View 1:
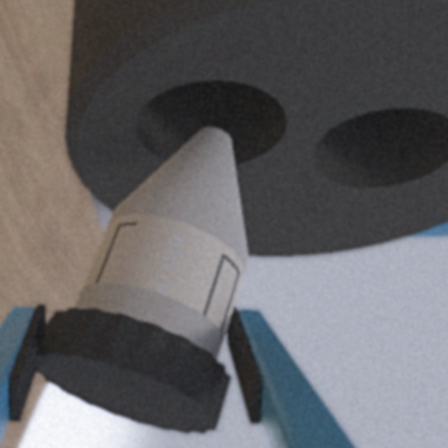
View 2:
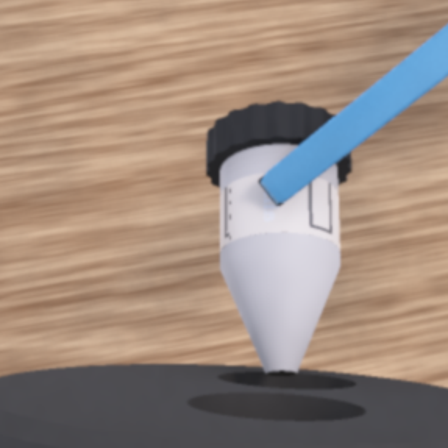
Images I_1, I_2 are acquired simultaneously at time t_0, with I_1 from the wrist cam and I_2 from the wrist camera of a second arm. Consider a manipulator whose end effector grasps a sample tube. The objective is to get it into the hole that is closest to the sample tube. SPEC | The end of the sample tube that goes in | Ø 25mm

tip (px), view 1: (214, 137)
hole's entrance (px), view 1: (210, 127)
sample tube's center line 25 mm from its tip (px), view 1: (174, 252)
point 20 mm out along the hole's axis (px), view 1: (214, 222)
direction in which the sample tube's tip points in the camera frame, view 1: [0.31, -0.84, 0.44]
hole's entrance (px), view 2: (286, 379)
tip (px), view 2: (281, 373)
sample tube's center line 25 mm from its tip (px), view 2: (279, 256)
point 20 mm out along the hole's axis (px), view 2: (291, 280)
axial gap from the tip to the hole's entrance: 1.4 mm
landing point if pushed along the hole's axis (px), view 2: (281, 380)
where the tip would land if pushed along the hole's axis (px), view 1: (214, 131)

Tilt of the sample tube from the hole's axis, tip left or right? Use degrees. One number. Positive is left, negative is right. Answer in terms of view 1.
-18

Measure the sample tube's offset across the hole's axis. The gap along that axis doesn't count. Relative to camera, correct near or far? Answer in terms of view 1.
Near

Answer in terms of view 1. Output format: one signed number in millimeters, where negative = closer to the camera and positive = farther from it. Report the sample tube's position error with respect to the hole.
1.4
